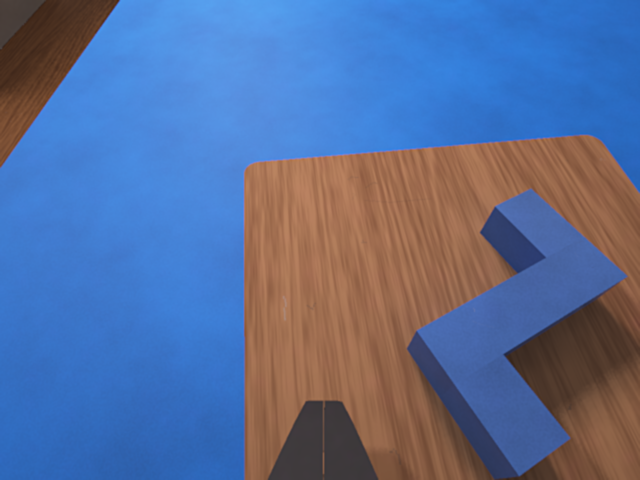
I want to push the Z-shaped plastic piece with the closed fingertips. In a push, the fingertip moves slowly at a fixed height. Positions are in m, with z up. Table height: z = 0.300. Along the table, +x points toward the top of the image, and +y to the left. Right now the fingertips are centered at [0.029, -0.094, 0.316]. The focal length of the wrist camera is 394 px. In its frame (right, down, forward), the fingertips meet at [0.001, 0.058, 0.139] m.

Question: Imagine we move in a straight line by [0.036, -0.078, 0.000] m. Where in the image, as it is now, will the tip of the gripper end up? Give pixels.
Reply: [517, 310]

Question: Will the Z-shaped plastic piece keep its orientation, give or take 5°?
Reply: Yes.
